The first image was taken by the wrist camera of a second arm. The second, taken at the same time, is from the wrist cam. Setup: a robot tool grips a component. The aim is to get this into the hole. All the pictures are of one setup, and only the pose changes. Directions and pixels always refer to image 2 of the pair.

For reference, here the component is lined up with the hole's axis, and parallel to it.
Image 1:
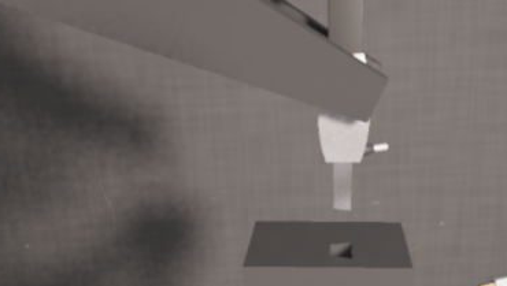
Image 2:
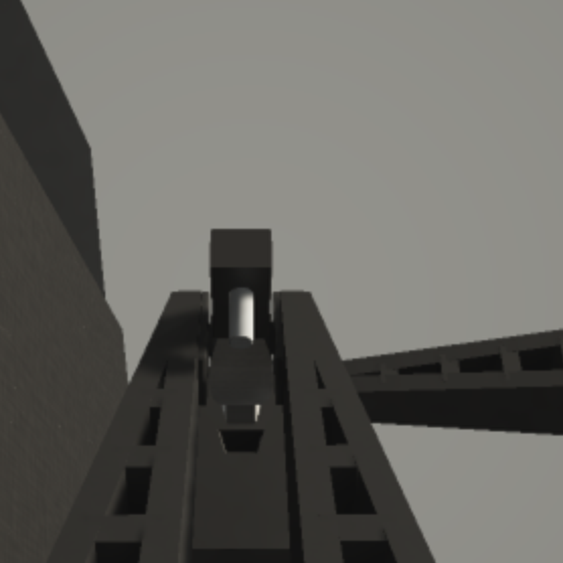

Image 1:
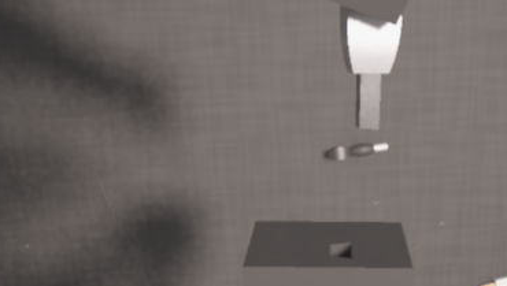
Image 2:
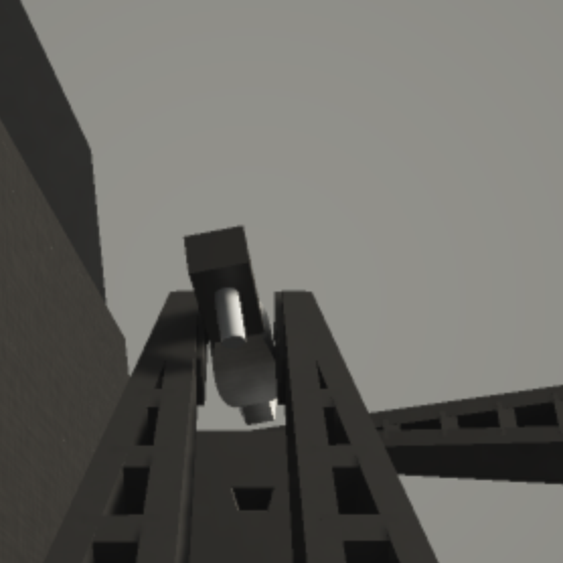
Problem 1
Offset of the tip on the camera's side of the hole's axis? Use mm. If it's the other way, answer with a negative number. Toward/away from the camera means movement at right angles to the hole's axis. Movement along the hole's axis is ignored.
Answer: -4.0
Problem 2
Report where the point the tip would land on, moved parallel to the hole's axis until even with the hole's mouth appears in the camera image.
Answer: x=256, y=477
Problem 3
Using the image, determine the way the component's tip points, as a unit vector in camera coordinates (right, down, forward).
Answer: [0.13, 0.55, 0.82]
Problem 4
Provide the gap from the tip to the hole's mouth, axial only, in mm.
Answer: 23.9 mm

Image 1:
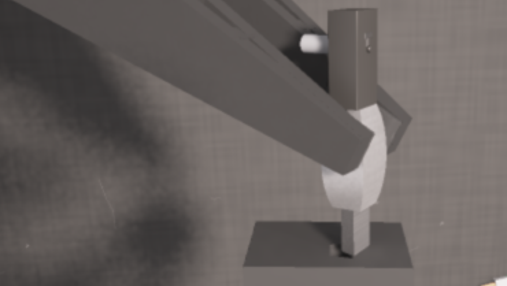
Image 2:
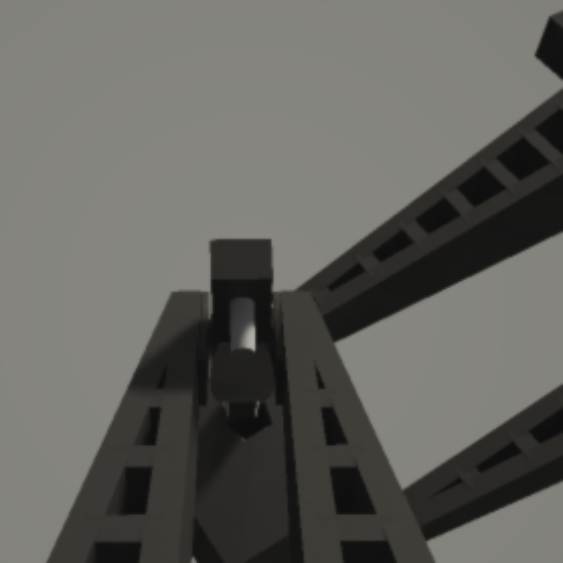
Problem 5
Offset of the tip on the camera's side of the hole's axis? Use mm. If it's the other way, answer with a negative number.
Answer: -2.2
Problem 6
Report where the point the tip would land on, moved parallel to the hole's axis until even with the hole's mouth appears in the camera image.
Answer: x=241, y=409
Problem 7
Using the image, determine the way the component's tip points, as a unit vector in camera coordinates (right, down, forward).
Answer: [-0.01, 0.51, 0.86]
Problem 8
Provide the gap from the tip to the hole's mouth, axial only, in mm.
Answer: 0.2 mm
